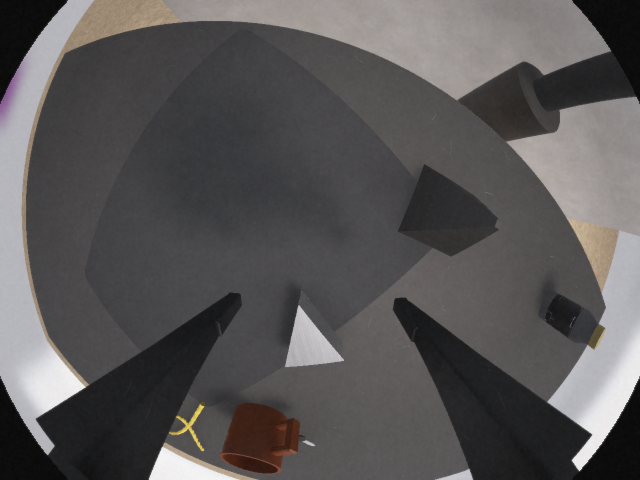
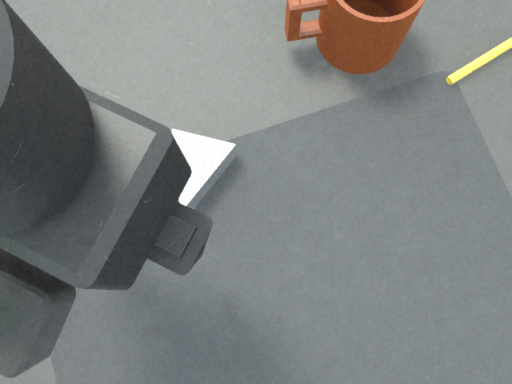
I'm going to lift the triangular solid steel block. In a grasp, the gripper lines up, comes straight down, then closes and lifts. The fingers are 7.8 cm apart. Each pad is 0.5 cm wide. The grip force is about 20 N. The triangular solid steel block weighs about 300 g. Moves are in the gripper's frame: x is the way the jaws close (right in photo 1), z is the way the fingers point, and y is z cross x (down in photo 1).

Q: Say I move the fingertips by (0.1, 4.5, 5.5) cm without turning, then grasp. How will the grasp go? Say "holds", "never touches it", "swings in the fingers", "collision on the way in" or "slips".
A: holds

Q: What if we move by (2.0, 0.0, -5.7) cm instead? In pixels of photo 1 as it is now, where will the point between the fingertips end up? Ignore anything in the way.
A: (385, 397)

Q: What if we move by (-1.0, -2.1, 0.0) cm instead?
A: (295, 264)
